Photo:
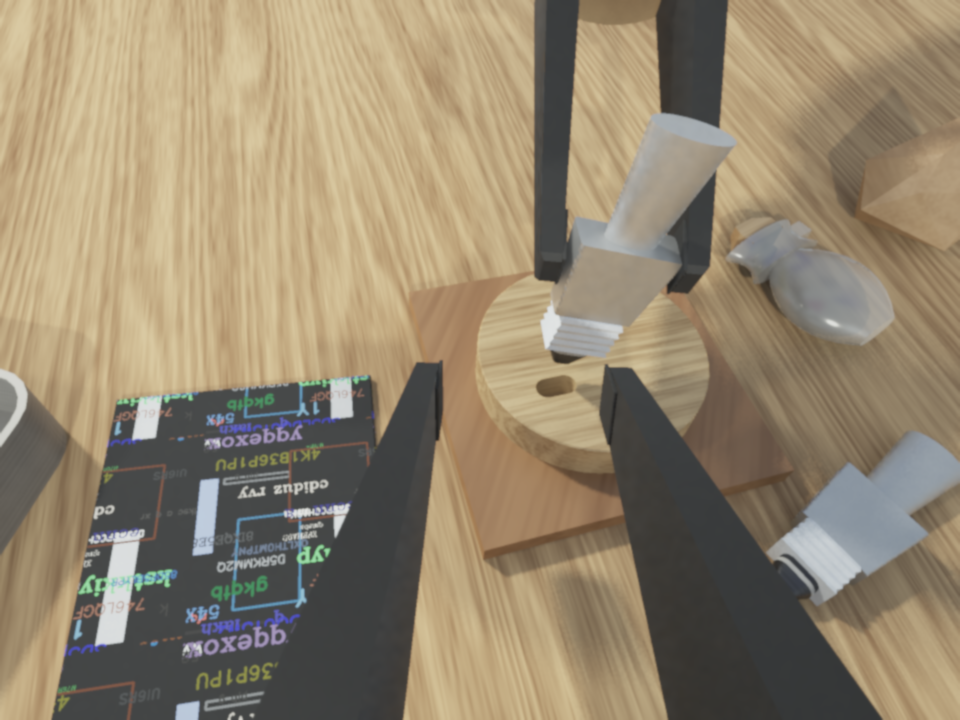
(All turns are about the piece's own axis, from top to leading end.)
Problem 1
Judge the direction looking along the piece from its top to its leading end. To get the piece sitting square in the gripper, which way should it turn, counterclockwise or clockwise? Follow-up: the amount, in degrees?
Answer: clockwise, 8°

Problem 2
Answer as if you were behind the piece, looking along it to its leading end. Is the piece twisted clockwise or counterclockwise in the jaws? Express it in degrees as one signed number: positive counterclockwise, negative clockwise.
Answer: 8

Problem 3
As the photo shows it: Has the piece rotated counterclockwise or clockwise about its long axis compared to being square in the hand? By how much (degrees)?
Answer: counterclockwise, 8°

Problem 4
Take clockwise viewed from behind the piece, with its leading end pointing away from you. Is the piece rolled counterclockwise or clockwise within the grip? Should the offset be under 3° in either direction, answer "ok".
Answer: counterclockwise
